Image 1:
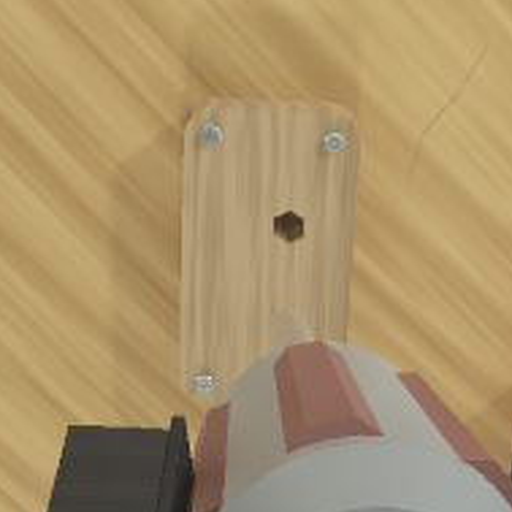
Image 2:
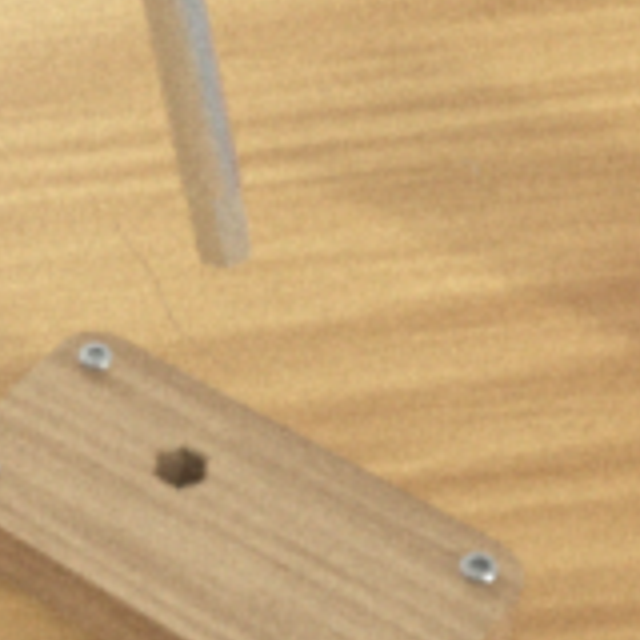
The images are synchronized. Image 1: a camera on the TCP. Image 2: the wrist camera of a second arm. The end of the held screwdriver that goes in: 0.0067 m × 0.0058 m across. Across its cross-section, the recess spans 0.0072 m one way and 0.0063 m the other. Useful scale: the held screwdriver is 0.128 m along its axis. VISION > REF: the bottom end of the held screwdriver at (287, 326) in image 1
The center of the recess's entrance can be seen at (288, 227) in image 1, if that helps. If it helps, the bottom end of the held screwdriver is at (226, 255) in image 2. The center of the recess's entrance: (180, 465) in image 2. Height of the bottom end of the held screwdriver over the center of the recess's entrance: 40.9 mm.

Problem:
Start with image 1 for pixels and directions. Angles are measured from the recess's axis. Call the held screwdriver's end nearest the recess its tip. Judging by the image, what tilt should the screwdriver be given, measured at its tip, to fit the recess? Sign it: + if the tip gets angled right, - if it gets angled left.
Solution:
2.2°
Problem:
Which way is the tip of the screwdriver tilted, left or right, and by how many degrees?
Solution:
Left, 2.2 degrees
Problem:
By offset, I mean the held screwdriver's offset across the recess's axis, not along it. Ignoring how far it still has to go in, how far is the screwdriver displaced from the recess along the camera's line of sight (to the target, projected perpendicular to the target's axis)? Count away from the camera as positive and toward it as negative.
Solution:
+3.0 mm
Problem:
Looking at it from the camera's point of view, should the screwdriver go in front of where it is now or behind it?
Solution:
front
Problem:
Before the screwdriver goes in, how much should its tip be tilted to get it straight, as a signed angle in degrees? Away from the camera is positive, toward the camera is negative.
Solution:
-17.6°
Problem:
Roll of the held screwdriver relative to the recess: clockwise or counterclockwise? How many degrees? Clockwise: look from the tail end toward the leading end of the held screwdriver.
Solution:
4.7 deg counterclockwise
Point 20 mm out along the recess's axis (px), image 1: (288, 264)
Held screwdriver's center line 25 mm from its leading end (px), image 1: (293, 349)
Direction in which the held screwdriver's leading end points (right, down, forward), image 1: [-0.10, 0.09, 0.99]
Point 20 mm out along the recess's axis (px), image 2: (191, 362)
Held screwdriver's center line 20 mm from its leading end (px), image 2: (196, 111)
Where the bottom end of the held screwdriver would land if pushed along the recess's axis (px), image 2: (201, 476)
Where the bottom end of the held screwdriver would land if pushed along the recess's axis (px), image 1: (288, 241)
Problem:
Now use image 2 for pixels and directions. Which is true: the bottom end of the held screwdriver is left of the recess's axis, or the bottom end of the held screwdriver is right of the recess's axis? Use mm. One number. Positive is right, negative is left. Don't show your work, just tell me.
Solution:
2.7
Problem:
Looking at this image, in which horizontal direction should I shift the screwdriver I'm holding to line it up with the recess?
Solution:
To the left.
